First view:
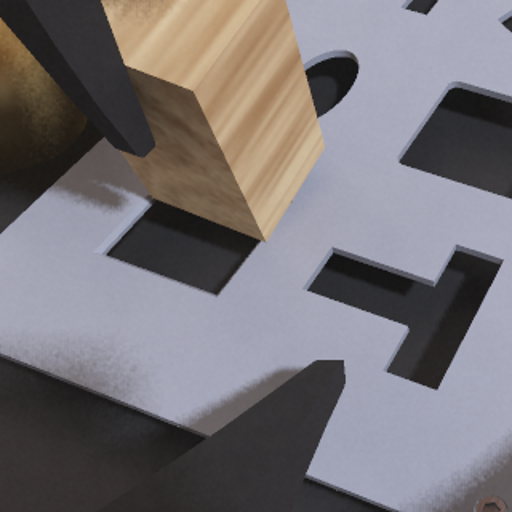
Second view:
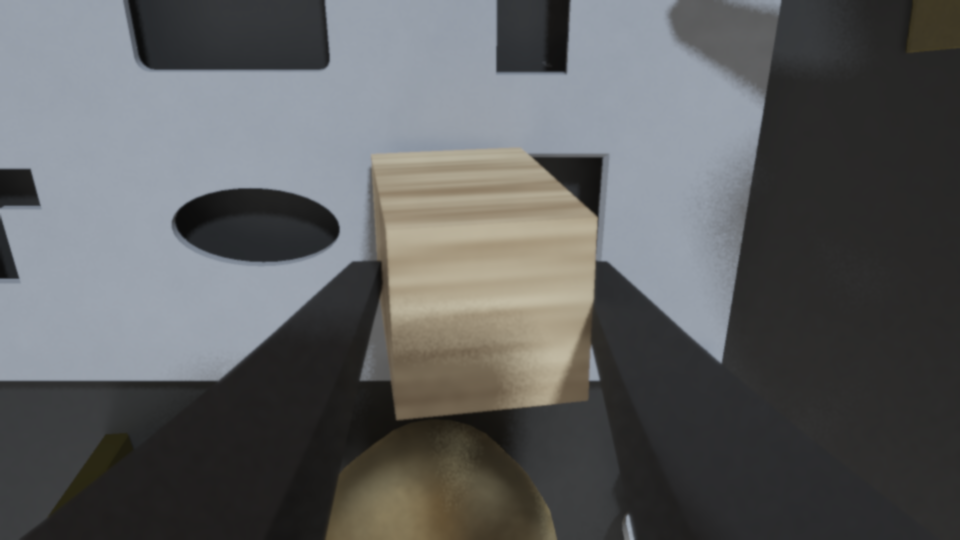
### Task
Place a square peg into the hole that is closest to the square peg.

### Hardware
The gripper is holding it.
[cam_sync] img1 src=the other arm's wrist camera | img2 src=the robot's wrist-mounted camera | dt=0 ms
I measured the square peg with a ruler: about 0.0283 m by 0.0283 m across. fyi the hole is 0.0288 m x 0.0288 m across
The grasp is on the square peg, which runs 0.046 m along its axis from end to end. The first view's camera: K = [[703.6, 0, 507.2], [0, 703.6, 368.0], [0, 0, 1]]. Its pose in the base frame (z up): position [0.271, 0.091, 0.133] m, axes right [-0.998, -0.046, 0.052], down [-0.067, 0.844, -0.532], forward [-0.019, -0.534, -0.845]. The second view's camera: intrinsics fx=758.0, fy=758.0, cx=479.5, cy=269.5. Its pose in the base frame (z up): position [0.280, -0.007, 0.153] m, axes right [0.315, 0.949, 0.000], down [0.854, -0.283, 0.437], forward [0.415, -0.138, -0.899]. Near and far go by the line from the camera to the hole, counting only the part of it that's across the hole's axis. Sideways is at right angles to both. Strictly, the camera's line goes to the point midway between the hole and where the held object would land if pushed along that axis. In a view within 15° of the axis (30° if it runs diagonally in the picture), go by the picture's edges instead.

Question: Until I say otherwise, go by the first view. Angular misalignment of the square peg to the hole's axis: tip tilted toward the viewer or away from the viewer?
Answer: Away

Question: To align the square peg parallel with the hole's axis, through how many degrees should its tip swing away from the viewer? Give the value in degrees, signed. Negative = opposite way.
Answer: -10

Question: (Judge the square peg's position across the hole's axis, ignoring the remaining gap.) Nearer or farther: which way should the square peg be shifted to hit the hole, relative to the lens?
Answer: Nearer

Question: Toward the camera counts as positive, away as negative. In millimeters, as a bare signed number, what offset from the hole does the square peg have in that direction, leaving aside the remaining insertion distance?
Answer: -8.4

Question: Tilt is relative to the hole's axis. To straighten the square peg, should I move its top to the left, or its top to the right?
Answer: Top to the right

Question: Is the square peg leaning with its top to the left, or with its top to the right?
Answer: Top to the left

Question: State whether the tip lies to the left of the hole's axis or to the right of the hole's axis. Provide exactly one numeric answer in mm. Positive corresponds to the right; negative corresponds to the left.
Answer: 13.4

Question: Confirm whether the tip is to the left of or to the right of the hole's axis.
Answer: Right

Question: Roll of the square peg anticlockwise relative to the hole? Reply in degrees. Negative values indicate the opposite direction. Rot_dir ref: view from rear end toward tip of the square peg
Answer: 0
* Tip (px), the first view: [241, 171]
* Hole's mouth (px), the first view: [196, 225]
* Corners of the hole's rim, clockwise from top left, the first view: [179, 166], [286, 202], [215, 292], [99, 250]
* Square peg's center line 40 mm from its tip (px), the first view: [176, 32]
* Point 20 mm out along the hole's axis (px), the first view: [164, 155]
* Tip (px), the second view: [448, 222]
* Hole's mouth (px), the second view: [527, 228]
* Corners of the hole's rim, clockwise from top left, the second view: [454, 158], [604, 158], [594, 291], [456, 291]
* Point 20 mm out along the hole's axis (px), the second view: [533, 271]
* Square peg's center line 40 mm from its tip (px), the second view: [486, 303]
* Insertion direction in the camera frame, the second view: [0.00, -0.44, 0.90]
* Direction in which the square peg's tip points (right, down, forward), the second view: [-0.17, -0.35, 0.92]
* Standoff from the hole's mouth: 3.8 mm
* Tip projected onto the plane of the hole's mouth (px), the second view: [449, 215]
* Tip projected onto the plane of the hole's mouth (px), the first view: [245, 184]

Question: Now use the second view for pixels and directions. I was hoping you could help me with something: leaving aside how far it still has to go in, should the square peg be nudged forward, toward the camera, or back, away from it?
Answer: back

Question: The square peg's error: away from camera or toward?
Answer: Toward the camera.
